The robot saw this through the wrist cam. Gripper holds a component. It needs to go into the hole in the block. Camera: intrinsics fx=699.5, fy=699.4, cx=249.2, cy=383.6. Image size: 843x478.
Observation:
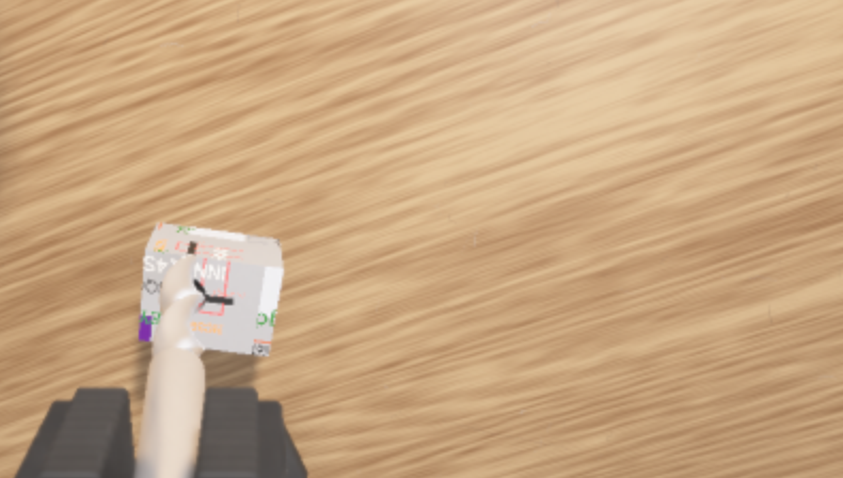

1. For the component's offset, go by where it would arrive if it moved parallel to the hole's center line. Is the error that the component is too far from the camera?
No
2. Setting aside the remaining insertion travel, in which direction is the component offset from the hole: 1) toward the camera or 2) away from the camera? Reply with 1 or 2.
1
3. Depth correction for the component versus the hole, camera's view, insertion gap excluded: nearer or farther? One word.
farther
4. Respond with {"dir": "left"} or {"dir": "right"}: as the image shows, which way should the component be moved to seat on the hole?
{"dir": "right"}
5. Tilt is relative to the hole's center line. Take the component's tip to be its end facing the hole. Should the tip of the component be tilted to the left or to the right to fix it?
The tip should be tilted to the right.
